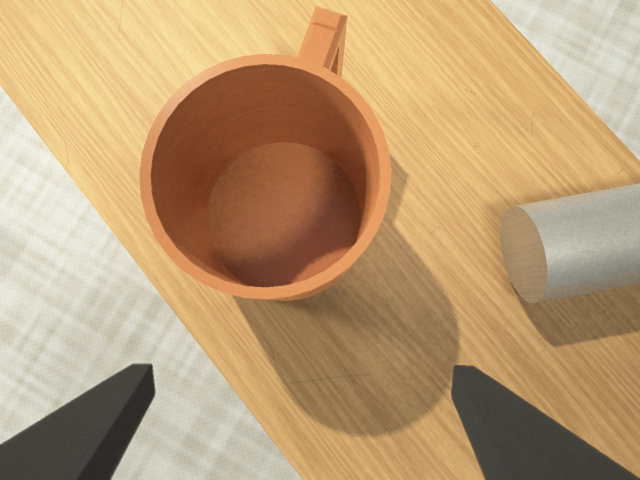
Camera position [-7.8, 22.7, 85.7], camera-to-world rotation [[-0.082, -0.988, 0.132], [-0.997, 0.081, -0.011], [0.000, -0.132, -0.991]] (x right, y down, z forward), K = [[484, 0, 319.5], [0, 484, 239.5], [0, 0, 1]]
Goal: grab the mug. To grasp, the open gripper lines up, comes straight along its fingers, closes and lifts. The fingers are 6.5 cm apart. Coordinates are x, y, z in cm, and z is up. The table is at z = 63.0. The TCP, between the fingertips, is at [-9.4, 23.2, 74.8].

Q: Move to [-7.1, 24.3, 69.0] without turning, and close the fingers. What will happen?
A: It slips out as the fingers close.
